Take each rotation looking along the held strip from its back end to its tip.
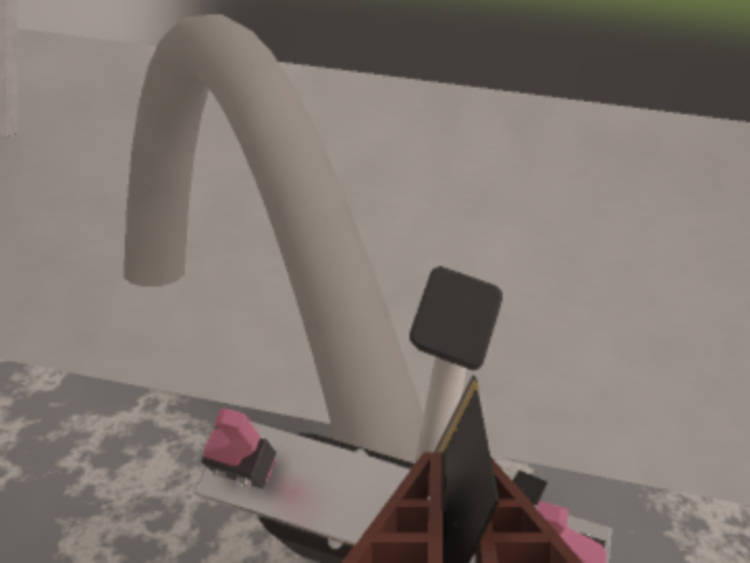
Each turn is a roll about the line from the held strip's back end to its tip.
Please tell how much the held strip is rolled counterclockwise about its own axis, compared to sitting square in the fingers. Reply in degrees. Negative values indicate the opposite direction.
-28
